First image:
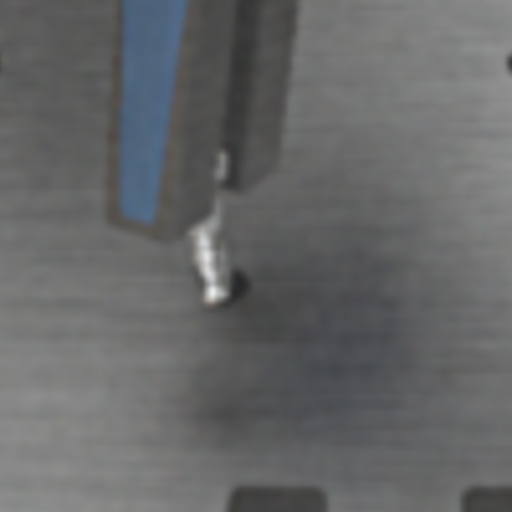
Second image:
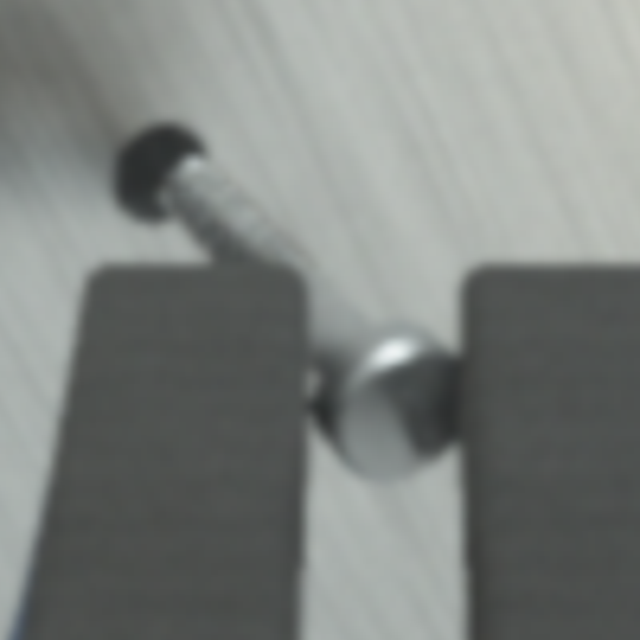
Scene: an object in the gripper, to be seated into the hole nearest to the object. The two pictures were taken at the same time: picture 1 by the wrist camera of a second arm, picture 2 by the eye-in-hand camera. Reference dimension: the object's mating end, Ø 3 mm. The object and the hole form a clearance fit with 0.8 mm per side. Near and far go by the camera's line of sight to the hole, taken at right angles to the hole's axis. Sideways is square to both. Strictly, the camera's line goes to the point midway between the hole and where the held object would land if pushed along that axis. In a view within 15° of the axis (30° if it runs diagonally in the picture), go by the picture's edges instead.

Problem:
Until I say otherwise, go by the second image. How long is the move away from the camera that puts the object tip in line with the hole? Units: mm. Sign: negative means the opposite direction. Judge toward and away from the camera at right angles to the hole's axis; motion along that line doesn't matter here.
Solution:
-2
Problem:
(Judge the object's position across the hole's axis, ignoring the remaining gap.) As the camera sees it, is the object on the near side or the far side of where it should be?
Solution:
the far side
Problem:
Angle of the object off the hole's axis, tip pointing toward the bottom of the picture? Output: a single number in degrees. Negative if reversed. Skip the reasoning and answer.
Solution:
-5
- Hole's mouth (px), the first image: (228, 285)
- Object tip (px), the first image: (215, 289)
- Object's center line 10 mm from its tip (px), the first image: (205, 227)
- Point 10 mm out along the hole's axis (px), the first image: (220, 230)
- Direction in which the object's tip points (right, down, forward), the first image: [0.00, 0.52, 0.85]
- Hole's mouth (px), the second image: (161, 174)
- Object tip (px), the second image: (195, 190)
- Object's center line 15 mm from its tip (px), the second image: (346, 352)
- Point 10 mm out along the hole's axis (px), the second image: (273, 261)
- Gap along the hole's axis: 0 mm
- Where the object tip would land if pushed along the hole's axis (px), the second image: (190, 186)
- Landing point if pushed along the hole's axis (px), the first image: (216, 292)
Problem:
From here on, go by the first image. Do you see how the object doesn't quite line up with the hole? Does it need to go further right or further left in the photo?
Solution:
It needs to go further right.
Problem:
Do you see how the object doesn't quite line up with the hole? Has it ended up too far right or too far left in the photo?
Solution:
It's ended up too far left.
